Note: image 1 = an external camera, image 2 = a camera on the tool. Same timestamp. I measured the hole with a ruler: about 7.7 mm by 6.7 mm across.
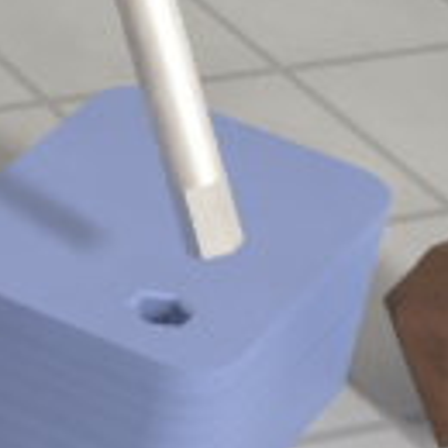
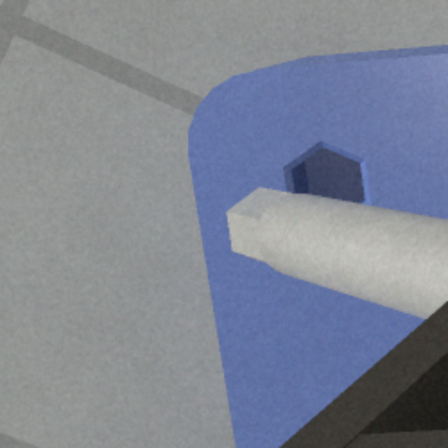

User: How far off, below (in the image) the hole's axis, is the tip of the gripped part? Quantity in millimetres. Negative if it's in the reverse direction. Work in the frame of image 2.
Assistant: 2
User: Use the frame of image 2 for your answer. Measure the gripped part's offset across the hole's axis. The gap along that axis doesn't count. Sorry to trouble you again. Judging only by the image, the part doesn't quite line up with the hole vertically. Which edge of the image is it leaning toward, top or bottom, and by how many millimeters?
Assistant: Bottom, 2 mm
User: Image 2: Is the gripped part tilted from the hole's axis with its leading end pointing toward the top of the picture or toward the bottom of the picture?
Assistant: Down
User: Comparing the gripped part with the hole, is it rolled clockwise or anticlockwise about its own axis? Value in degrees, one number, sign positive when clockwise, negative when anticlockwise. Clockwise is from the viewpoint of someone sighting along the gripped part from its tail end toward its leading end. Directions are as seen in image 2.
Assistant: 1
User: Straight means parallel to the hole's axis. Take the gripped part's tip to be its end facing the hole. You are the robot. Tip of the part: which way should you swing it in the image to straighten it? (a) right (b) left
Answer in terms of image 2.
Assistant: a
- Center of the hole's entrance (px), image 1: [161, 308]
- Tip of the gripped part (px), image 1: [216, 250]
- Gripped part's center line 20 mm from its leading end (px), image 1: [175, 105]
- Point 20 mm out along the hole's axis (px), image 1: [191, 175]
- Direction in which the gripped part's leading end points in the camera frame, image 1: [0.30, 0.93, 0.20]
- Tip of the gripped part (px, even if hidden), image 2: [262, 225]
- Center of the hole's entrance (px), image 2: [327, 186]
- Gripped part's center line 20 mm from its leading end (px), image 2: [340, 245]
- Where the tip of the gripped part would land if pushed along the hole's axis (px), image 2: [281, 210]
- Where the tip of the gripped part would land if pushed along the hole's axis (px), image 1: [201, 315]
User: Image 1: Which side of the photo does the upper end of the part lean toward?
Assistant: The left.
